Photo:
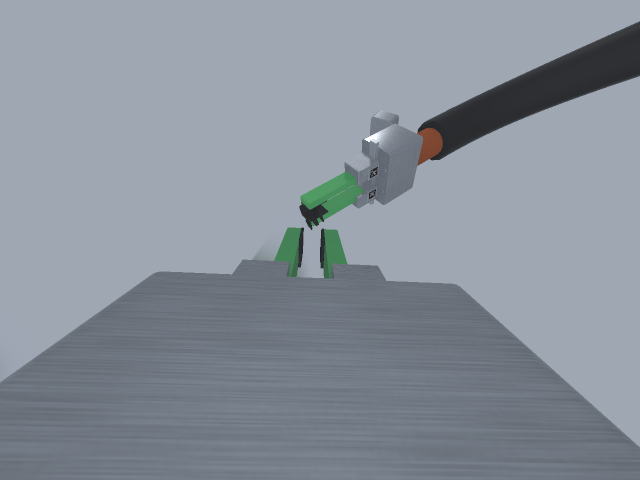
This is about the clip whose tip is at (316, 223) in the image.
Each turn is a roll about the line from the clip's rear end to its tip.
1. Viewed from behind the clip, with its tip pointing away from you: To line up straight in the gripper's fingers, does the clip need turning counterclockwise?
Yes
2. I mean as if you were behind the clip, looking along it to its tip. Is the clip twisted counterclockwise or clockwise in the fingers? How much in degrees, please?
Clockwise, 23.4°
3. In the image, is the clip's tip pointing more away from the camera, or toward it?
Toward
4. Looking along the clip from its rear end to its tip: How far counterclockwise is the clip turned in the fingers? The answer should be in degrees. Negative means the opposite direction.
-23.4
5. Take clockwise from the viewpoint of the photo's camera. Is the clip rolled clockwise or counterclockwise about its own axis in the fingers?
Counterclockwise
